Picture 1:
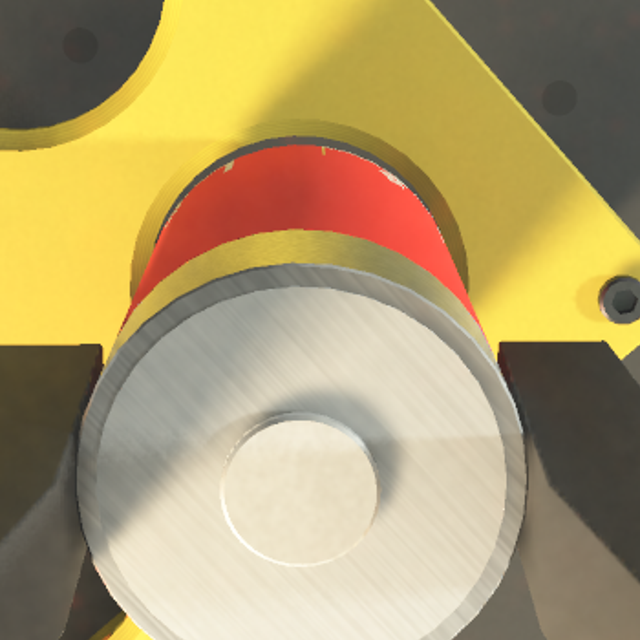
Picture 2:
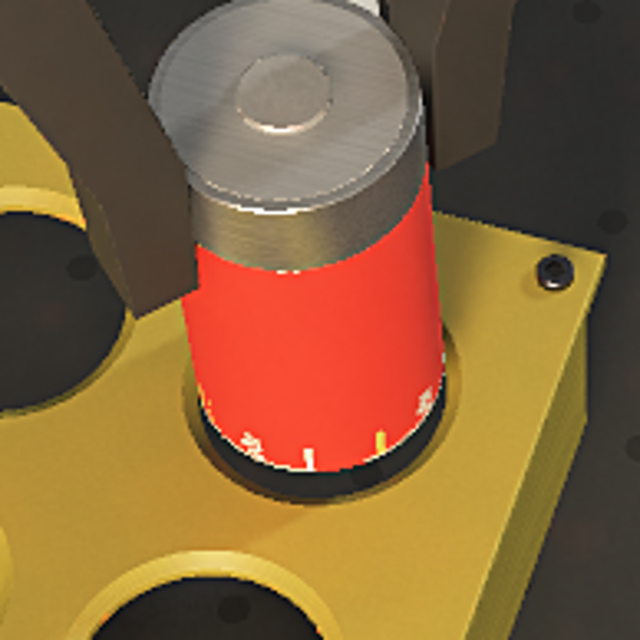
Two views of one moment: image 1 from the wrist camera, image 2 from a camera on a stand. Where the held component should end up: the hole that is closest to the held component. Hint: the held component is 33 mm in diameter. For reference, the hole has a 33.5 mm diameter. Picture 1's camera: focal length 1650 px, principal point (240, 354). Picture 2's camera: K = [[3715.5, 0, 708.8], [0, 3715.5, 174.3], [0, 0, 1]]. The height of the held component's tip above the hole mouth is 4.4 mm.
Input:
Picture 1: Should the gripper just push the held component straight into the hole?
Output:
Yes. It's lined up and straight, so push it straight in.
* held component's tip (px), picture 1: (300, 296)
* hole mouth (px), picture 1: (298, 288)
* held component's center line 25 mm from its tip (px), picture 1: (300, 357)
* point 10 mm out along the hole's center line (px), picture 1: (298, 310)
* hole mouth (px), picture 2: (322, 384)
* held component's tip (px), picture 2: (320, 365)
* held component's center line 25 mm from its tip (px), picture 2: (306, 262)
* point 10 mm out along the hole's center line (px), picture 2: (317, 344)
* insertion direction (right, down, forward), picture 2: [-0.02, 0.57, 0.82]
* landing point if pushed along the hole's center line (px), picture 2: (322, 382)
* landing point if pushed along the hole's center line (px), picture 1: (300, 287)
